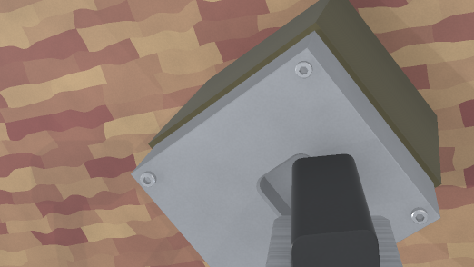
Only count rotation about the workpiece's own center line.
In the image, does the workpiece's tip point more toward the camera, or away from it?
away
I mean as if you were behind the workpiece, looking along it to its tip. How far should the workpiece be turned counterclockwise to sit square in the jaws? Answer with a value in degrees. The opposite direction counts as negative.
-5.1
